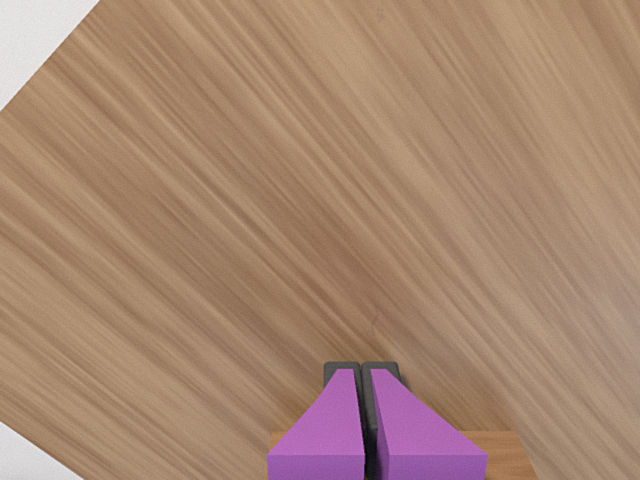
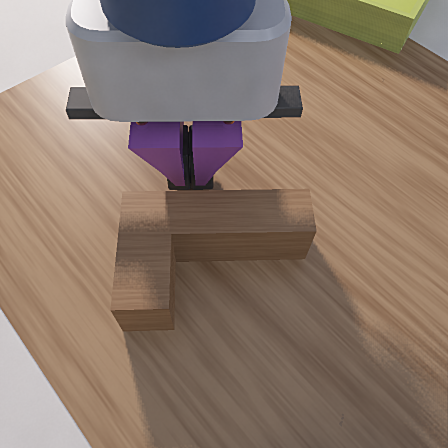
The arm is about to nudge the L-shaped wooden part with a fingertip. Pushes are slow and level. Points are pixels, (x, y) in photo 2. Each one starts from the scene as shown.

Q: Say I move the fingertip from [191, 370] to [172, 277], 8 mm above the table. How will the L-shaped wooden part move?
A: It slides, and turns clockwise by about 25° (seen from above).

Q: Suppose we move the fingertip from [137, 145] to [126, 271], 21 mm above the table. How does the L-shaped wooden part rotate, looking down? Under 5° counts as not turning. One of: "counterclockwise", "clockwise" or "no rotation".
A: counterclockwise

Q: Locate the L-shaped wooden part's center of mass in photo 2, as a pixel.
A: [198, 241]

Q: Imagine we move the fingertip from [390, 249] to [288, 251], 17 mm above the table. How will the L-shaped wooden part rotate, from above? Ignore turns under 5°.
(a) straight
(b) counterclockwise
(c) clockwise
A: a

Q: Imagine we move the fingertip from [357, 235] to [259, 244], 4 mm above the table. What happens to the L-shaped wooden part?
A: It slides along with almost no turn.

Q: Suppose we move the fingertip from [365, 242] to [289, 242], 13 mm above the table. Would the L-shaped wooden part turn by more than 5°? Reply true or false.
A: false

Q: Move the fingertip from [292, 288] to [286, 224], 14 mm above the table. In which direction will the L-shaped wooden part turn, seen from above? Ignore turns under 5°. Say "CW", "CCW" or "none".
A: CCW

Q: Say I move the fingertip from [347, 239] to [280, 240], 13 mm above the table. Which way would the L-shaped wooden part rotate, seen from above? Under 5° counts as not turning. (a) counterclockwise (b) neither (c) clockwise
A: b

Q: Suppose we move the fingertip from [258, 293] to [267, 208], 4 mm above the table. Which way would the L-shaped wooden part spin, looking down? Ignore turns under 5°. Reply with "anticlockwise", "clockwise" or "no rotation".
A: anticlockwise

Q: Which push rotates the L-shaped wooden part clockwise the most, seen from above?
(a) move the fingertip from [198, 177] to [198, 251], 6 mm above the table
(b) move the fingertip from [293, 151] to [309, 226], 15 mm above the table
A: (b)
